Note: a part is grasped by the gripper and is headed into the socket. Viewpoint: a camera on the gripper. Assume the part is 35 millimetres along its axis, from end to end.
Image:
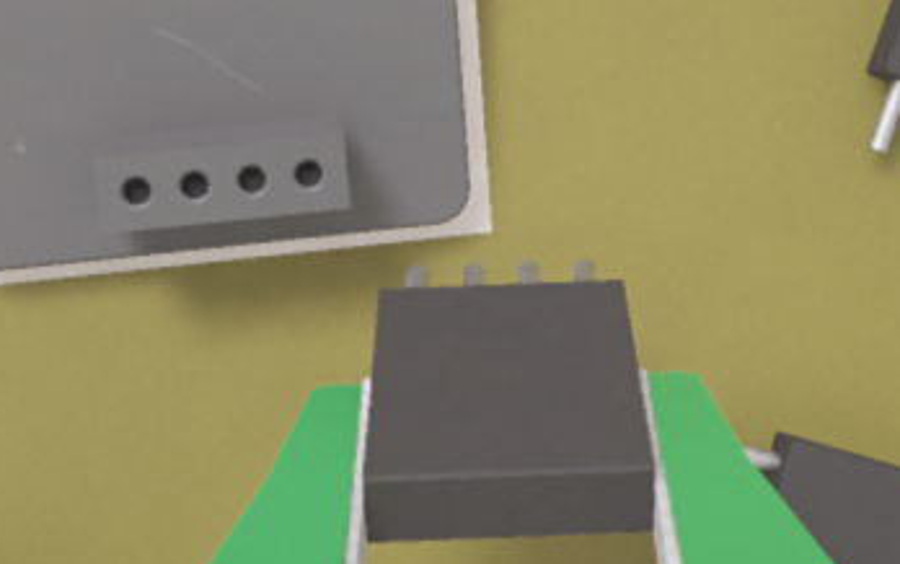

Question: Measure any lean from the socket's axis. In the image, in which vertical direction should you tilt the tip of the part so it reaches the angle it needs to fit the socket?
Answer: Down
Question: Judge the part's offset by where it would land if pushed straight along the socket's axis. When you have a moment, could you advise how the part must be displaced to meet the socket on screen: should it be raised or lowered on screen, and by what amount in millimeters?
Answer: Raised, 9 mm
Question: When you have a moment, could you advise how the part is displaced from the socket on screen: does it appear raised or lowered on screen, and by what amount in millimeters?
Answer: Lowered, 9 mm
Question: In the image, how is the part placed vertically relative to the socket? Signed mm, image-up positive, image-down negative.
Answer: -9 mm
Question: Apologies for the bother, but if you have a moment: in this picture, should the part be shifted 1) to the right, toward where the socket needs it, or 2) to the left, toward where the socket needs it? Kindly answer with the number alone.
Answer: 2
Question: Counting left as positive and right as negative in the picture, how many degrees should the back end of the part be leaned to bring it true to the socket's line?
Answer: -8°
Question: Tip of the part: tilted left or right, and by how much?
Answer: Right by 8°
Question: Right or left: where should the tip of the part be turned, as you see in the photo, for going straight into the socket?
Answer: left
